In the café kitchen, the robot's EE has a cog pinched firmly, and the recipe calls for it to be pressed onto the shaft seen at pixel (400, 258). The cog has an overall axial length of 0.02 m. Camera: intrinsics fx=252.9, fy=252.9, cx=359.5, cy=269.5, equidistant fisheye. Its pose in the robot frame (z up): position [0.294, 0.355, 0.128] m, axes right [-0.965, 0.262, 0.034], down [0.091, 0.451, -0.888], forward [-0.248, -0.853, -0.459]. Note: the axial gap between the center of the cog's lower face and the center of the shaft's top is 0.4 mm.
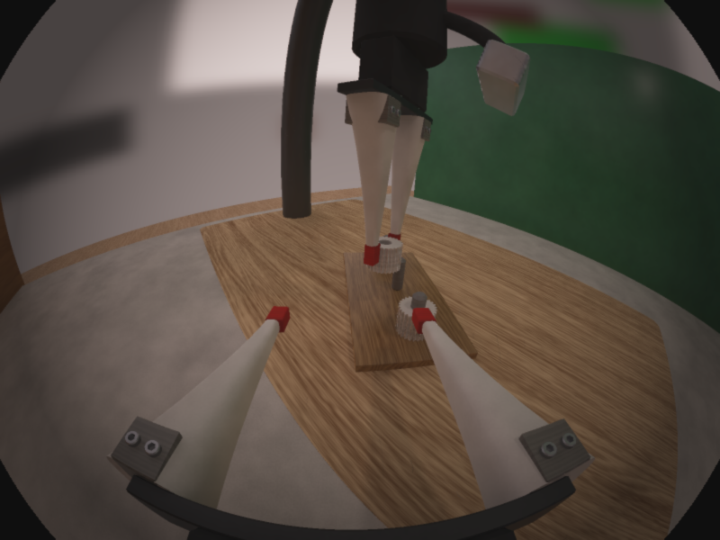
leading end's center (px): (383, 265)
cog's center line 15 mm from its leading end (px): (384, 248)
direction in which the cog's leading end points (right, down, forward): [-0.05, 0.89, 0.45]
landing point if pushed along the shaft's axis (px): (383, 266)

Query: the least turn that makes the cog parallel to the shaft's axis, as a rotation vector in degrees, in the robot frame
[0, 1, 0]

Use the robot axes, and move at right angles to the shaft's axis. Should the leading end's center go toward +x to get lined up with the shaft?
no

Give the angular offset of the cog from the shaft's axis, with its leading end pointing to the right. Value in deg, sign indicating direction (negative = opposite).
-1

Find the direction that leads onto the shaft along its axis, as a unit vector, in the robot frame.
[0.00, 0.00, -1.00]

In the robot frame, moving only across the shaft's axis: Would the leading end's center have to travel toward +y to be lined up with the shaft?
no

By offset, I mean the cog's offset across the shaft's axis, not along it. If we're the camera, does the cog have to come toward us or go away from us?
away from us

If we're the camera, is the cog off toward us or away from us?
toward us

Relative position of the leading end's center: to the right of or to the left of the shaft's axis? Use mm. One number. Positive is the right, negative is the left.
-14

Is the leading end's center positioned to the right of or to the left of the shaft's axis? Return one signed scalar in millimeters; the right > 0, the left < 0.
-14

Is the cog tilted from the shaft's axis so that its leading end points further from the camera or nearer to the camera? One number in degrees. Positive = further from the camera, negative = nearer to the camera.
-1

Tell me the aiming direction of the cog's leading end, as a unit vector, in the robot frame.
[0.01, 0.00, -1.00]
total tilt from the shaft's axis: 1°
